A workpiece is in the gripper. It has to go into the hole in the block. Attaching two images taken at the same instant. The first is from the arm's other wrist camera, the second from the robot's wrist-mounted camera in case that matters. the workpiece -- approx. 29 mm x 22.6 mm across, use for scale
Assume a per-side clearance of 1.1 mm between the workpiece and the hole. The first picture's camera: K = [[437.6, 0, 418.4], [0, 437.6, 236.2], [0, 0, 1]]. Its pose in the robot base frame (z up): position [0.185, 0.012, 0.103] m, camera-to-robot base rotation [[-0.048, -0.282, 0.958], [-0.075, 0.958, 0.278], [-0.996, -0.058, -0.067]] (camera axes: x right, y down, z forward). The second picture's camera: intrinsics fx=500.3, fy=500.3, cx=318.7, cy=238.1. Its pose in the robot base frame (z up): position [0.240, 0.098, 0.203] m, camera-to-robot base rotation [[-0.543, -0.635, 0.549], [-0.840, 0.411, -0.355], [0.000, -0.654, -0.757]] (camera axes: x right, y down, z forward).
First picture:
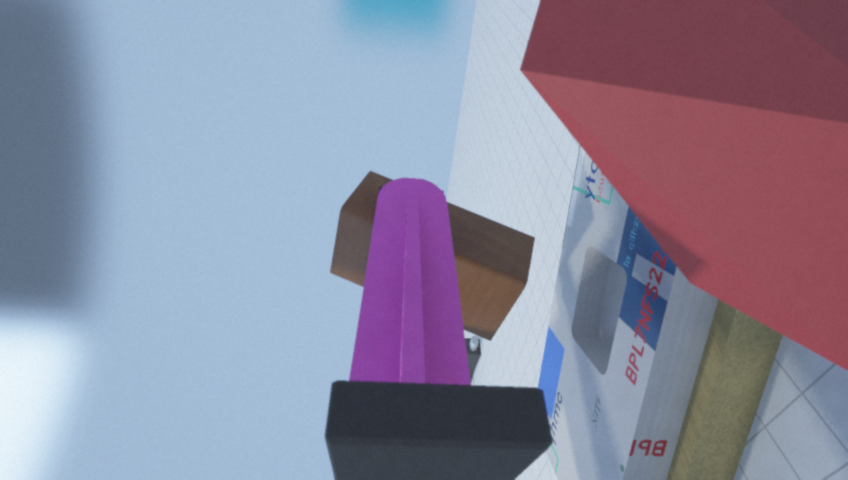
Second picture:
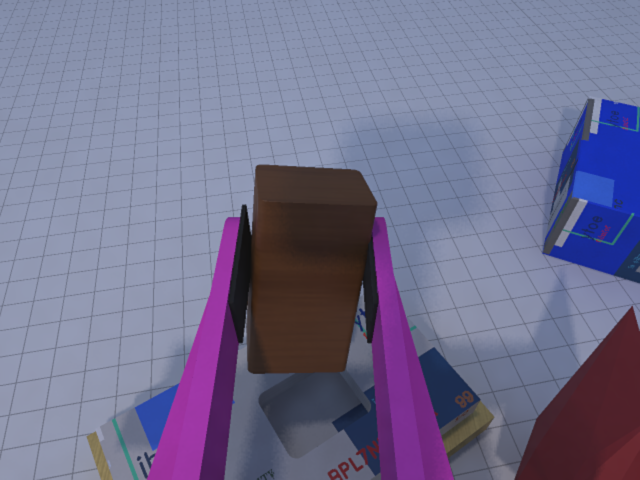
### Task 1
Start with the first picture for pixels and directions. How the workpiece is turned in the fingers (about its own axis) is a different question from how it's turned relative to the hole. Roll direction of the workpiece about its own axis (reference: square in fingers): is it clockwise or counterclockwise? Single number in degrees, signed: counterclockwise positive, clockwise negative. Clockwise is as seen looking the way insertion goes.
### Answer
+8.3
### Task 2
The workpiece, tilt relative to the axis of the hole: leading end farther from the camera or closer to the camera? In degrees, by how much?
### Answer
closer, 5.4°
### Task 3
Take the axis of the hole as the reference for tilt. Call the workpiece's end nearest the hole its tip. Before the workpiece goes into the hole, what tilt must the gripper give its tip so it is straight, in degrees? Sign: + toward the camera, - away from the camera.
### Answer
-5.4°
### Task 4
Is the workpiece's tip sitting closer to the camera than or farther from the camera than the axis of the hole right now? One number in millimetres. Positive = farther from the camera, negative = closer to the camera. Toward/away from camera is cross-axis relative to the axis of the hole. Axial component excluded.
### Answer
+10
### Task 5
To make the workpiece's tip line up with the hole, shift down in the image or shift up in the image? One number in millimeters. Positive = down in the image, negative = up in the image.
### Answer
+4
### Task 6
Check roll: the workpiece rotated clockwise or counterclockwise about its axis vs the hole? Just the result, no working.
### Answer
clockwise
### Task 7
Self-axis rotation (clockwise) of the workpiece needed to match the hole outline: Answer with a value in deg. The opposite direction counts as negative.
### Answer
-25.8
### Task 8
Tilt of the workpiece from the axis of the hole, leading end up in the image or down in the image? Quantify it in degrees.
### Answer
down, 19.9°
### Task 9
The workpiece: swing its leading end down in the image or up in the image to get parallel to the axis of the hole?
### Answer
up
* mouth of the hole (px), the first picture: [595, 307]
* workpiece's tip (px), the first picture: [512, 289]
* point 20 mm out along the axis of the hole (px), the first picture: [527, 303]
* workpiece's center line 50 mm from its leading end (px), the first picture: [363, 228]
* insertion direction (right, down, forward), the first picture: [1.00, 0.06, 0.07]
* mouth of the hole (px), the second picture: [314, 402]
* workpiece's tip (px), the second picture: [294, 346]
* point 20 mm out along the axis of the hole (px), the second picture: [314, 375]
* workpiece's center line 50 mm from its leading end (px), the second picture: [311, 200]
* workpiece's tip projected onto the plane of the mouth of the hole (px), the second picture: [296, 377]
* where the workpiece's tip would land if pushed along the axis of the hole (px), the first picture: [580, 293]
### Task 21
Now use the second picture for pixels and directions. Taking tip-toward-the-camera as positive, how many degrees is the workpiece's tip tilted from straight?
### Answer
19.1 degrees
